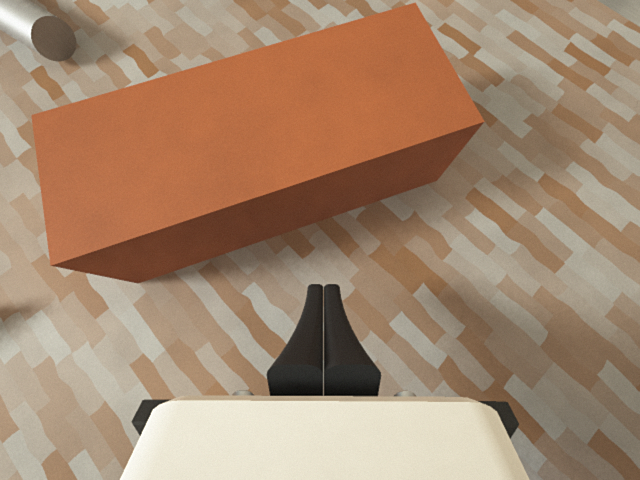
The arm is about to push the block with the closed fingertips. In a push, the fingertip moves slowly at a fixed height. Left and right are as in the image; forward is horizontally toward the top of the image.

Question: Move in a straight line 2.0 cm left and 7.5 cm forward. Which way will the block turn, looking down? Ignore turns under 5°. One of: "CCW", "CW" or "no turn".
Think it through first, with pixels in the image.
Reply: The push goes from [323, 291] to [277, 121].
In the image, it goes mostly up.
The center of mass is at [266, 153]. Projected to the push's height, it's at [262, 141].
The push's line passes right of the center of mass.
Pushing up, right of the center of mass, turns it counterclockwise.
Answer: CCW

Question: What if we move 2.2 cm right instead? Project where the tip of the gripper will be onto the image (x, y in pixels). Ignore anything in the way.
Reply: [382, 291]

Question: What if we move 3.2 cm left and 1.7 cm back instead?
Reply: [236, 337]

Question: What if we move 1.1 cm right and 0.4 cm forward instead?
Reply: [351, 281]

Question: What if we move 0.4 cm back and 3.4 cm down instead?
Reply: [323, 305]

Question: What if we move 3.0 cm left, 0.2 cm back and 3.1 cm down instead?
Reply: [261, 301]

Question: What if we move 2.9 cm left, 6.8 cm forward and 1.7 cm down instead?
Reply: [263, 155]
